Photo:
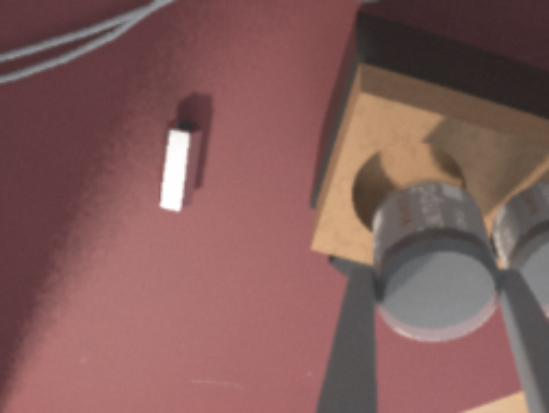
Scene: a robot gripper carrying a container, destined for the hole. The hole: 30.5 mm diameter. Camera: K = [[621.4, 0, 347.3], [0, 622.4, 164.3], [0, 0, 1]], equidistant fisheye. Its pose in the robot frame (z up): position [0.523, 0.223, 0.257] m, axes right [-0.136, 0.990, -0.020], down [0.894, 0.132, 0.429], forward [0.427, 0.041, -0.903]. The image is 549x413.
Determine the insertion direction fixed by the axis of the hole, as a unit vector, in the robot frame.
[0.00, 0.00, -1.00]

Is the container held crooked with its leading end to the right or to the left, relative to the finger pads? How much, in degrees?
0°

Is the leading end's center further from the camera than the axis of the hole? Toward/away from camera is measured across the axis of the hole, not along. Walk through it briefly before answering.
Leading end at [427, 223], hole at [409, 195]
Gap along the axis ≈ 6.6 mm
Pushed straight in, it lands at [424, 210]
Its miss has a component of 17.6 px further from the camera
Scale that way ≈ 3.3 px/mm
Offset = 17.6 / 3.3 = 5.3 mm
=> Yes

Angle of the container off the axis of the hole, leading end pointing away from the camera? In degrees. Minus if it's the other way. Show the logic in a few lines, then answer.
If it were straight, the container would be seen about 31° from end-on
It's seen about 31° from end-on
Its rear end leans 31 - 31 = 0°
=> 0

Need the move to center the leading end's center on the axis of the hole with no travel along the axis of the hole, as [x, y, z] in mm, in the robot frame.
[-3.9, -4.9, 0.0]

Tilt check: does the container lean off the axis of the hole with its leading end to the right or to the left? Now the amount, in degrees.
0°

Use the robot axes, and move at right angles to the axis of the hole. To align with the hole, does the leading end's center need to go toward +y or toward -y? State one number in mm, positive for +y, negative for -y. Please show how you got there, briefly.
Move to the right ≈ -3.4 mm, along [-0.32, 0.95, 0.00]
Move further from the camera ≈ -5.3 mm, along [0.95, 0.32, 0.00]
y: -3.4 × 0.95 + -5.3 × 0.32 = -4.9 mm
=> -4.9
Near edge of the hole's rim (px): [400, 142]
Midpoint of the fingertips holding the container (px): [435, 277]
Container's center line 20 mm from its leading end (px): [434, 267]
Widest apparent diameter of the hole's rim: 115 px
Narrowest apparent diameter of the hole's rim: 101 px
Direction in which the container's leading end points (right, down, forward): [0.02, -0.43, 0.90]
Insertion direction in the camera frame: [0.02, -0.43, 0.90]
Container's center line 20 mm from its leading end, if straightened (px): [434, 267]
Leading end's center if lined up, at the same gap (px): [411, 207]
